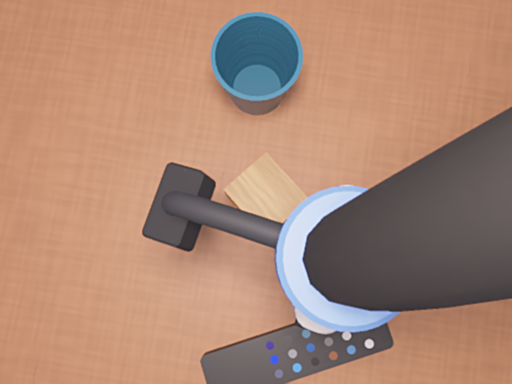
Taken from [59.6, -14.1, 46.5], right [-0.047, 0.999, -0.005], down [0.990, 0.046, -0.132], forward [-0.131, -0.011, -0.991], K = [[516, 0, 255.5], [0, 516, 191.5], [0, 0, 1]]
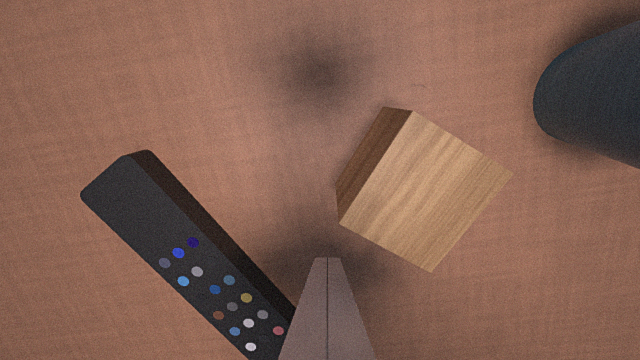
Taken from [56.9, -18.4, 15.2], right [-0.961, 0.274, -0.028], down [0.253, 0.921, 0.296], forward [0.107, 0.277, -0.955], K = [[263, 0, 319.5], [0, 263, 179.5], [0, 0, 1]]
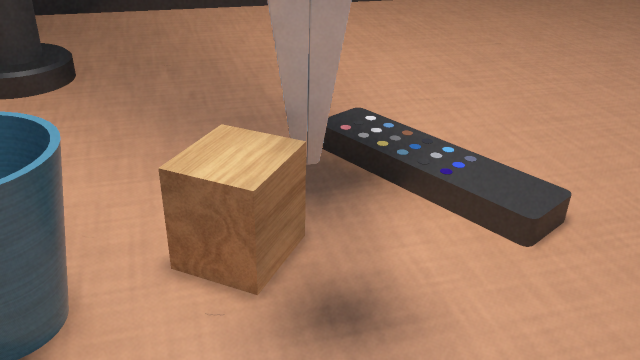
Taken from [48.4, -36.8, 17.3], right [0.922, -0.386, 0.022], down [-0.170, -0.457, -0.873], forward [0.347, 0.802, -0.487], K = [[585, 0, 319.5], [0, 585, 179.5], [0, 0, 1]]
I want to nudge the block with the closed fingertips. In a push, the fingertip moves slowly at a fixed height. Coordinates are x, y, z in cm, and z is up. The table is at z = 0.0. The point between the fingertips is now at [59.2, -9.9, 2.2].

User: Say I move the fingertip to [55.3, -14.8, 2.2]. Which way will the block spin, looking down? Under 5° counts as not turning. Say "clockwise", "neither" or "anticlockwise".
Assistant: clockwise

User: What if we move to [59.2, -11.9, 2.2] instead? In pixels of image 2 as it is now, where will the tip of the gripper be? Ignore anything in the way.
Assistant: [317, 229]

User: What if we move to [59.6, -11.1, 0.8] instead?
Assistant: [316, 232]

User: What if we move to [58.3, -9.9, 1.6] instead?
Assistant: [343, 251]

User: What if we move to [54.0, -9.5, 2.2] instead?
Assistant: [420, 246]

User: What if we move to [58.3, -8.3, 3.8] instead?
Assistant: [352, 300]
